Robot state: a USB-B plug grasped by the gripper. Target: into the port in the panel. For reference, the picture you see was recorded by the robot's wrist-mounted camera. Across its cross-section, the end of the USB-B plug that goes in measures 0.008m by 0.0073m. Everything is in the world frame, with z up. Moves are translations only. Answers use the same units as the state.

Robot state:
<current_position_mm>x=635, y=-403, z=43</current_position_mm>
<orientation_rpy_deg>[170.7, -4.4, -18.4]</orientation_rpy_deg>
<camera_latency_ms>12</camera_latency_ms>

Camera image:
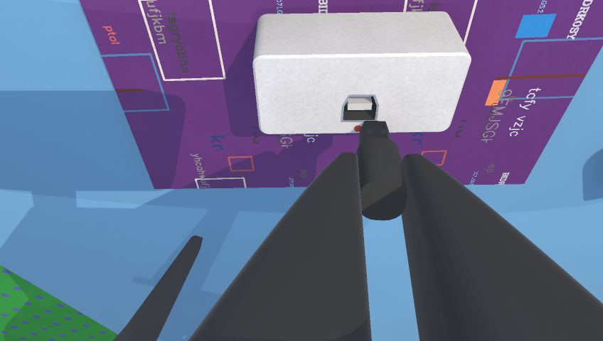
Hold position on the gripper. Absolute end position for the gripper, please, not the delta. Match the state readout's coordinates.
x=635, y=-403, z=43

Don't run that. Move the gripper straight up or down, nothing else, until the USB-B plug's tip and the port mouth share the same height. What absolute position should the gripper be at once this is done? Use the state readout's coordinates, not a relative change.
x=635, y=-403, z=42
